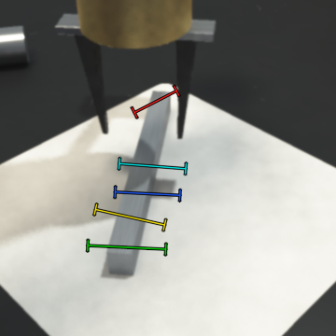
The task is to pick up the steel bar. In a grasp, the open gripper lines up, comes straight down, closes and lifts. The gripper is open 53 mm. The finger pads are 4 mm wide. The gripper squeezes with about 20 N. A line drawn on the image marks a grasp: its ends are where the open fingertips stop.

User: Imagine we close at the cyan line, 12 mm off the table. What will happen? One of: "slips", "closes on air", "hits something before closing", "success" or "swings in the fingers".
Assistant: success
